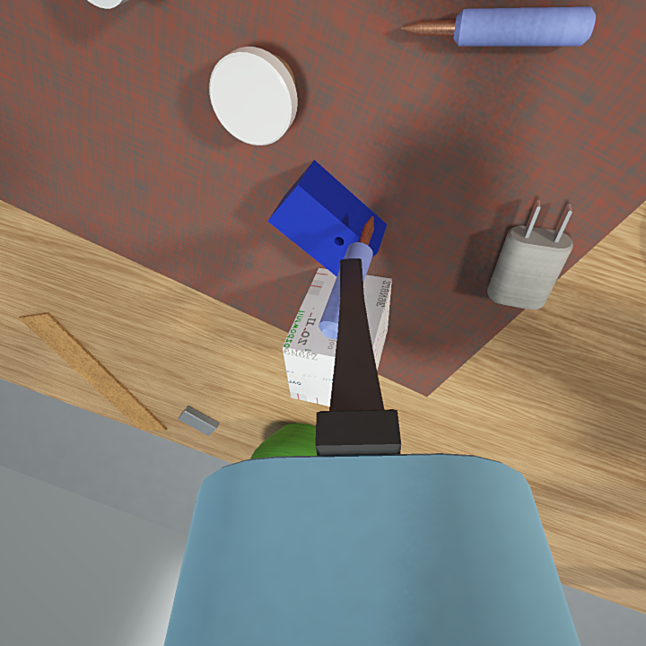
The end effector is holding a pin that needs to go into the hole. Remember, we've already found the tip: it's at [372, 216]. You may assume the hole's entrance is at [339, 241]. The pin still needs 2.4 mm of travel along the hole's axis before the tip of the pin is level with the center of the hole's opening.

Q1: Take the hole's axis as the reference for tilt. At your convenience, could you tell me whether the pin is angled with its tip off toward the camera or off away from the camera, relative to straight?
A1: Toward

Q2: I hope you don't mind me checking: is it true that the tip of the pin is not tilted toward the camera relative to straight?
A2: No

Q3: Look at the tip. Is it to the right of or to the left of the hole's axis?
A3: Right

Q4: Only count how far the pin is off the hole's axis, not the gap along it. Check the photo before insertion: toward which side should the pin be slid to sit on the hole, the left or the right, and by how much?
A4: The left, 10 mm

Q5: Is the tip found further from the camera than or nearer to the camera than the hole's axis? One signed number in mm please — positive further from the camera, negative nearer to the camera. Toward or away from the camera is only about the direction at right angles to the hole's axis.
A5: -22

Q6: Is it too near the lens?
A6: Yes

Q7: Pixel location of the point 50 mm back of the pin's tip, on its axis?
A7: [341, 305]

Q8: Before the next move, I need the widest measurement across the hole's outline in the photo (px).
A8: 10 px

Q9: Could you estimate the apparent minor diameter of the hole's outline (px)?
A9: 8 px

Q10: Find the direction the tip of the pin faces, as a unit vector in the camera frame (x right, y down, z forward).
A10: [0.30, -0.81, 0.50]

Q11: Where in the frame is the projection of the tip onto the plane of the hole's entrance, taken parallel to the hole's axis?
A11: [373, 213]

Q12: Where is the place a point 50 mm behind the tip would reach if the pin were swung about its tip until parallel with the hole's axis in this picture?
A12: [345, 288]
